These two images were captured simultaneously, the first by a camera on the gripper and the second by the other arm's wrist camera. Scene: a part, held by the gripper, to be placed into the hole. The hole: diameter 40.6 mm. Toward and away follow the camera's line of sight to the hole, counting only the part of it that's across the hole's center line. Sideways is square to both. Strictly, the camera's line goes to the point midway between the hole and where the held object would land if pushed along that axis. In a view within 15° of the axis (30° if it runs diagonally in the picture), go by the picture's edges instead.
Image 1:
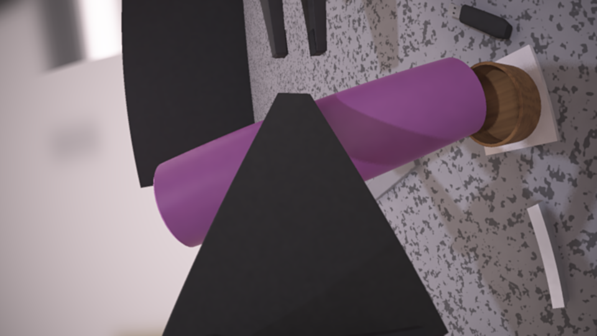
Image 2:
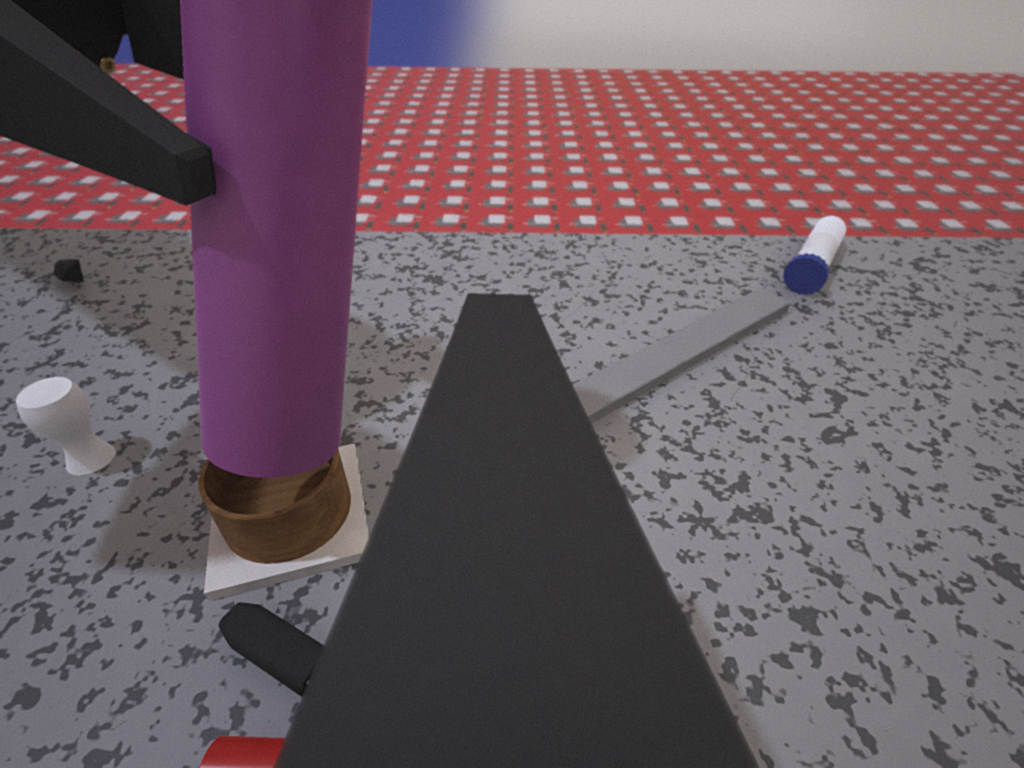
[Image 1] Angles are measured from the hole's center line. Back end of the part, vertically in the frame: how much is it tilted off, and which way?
15°, down
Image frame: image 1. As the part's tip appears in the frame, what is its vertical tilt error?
Tip tilted up
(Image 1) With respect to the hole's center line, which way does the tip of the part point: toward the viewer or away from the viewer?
toward
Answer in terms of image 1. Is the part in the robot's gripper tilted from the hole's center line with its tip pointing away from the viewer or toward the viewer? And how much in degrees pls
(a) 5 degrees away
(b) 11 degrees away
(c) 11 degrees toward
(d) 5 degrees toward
c
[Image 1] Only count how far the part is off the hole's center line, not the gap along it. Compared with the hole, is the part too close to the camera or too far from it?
Too far
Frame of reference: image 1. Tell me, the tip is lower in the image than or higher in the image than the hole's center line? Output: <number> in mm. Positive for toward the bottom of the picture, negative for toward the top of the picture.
-4.2
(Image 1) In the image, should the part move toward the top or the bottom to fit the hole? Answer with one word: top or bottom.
bottom
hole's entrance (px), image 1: (486, 104)
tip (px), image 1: (458, 96)
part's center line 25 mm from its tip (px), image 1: (418, 111)
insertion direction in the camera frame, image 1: [0.95, -0.16, 0.27]
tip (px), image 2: (273, 439)
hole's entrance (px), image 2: (270, 463)
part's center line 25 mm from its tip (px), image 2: (275, 366)
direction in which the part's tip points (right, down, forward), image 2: [-0.19, 0.89, 0.42]
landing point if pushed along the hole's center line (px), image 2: (286, 473)
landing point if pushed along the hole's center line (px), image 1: (476, 96)
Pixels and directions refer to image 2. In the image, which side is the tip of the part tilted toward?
Left
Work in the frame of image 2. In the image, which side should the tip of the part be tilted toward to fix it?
Right
